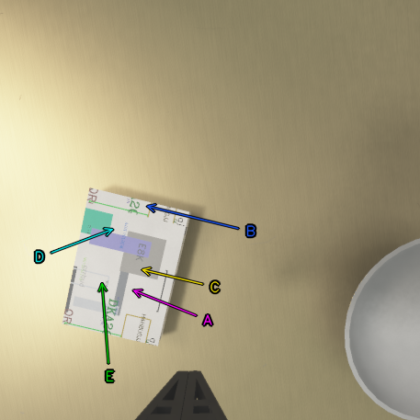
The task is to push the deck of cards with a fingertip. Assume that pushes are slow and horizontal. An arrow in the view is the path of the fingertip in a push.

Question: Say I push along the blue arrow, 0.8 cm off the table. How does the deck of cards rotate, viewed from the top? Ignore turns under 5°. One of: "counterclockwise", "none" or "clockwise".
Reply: counterclockwise
